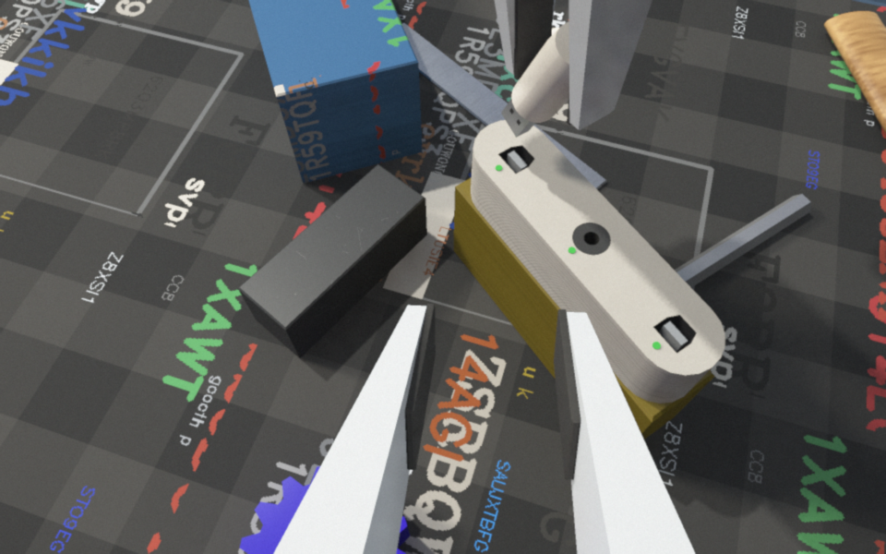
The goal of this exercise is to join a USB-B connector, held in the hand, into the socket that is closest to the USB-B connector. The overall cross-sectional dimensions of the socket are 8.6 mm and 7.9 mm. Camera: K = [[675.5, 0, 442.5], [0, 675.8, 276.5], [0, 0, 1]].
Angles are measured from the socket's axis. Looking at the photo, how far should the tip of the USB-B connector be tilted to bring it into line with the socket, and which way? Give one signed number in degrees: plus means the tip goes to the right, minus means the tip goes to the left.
16°
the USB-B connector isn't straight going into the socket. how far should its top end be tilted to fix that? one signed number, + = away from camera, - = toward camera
+14°
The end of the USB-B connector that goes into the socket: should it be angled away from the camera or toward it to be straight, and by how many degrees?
Toward the camera, 14°
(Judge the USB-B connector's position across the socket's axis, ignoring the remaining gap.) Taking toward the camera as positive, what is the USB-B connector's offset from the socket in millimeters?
-3 mm
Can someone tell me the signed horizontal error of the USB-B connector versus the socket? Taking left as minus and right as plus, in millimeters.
-1 mm
